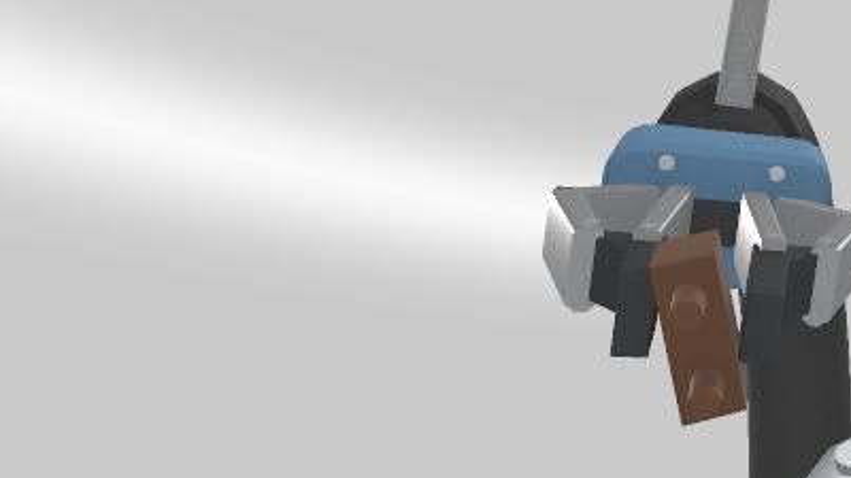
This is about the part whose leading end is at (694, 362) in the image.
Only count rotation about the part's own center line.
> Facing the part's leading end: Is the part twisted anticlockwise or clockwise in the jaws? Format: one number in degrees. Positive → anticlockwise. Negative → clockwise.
18
